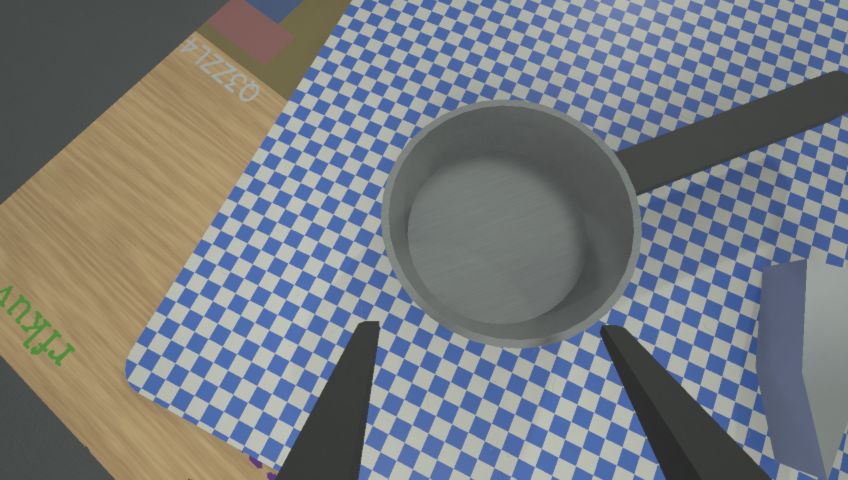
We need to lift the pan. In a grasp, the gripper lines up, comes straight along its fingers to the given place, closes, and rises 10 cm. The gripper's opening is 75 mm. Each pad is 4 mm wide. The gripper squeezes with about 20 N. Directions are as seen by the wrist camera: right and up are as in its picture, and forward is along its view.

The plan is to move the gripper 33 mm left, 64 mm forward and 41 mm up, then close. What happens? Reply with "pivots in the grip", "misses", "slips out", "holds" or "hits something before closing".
pivots in the grip

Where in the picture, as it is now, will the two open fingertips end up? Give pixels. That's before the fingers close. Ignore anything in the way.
(329, 215) and (475, 217)

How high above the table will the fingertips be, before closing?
16 mm

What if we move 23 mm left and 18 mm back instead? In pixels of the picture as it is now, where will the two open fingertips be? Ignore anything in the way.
(292, 338) and (548, 342)

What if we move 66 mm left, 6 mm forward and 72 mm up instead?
(197, 119) and (407, 122)

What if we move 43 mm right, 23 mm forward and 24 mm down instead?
(492, 370) and (680, 373)

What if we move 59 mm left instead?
(207, 324) and (427, 328)

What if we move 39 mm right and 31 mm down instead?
(494, 414) and (716, 419)

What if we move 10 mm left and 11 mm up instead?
(350, 292) and (571, 296)

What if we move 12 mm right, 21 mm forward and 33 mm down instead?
(415, 396) and (605, 400)

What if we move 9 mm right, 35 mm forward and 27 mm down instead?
(410, 368) and (583, 371)
